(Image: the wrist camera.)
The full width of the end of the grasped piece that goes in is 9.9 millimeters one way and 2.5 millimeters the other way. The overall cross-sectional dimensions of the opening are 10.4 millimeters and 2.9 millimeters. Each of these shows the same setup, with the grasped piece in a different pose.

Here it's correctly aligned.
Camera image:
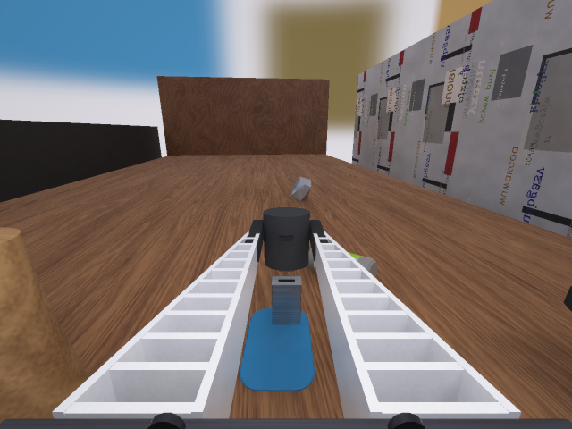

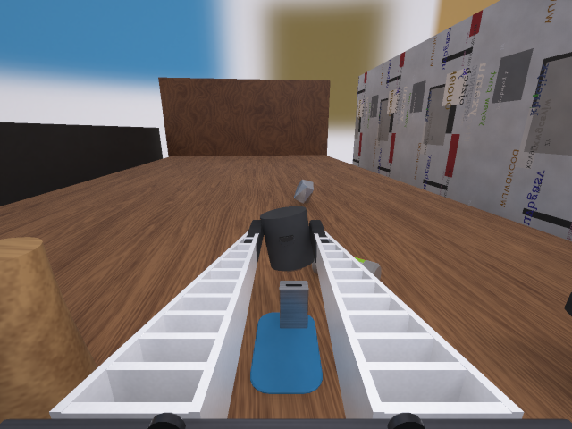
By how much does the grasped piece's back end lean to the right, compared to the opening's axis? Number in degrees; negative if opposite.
-10
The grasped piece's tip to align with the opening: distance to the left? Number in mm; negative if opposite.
0.0
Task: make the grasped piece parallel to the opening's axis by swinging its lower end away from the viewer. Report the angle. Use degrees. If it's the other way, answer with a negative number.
-1
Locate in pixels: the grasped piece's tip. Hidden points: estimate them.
[294, 270]

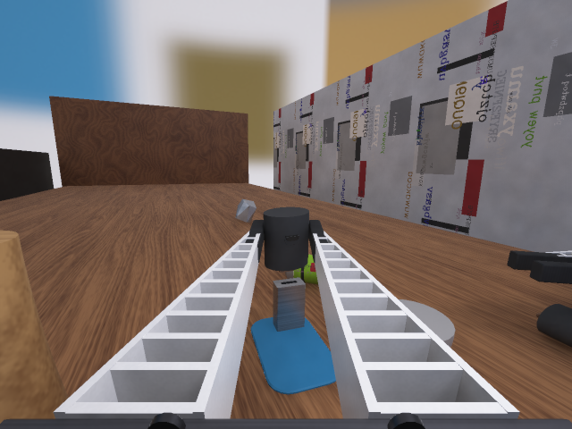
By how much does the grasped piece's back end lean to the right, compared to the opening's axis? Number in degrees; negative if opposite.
-1
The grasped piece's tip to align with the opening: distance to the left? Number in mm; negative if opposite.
-1.6
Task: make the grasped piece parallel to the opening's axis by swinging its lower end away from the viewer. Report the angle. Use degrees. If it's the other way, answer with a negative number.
-7
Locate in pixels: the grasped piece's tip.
[286, 270]

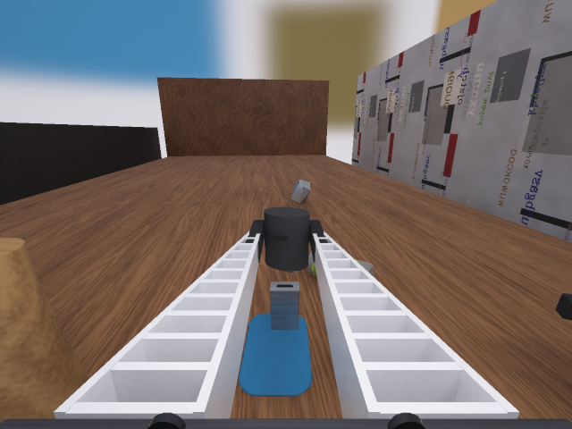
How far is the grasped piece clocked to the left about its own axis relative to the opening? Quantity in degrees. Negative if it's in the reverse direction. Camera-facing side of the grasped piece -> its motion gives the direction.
18
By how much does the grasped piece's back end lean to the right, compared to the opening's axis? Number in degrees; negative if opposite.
0
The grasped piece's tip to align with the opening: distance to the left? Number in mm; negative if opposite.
1.0
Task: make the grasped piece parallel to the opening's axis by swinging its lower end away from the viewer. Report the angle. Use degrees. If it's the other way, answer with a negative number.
0
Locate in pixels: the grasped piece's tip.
[286, 270]

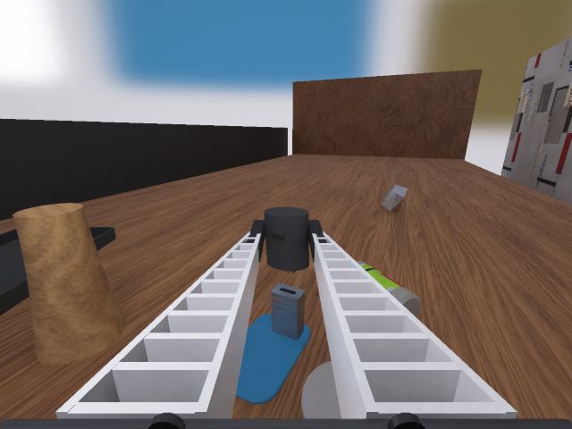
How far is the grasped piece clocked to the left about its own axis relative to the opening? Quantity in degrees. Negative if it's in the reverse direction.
-1
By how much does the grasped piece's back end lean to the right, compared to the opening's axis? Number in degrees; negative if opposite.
-2
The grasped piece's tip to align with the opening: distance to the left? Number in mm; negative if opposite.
0.0
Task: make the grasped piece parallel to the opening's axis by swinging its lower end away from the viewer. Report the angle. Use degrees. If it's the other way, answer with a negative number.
1
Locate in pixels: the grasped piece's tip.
[288, 271]

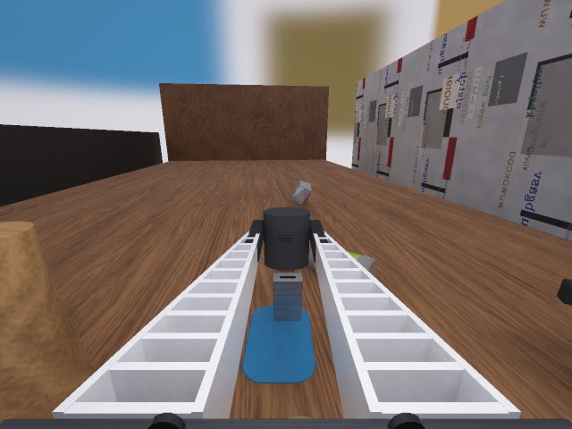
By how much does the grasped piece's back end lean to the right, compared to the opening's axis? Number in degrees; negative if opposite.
0
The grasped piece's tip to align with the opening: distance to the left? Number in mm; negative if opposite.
-0.7
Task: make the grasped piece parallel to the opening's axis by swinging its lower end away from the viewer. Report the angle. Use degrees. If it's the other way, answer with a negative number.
0
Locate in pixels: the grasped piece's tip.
[286, 271]
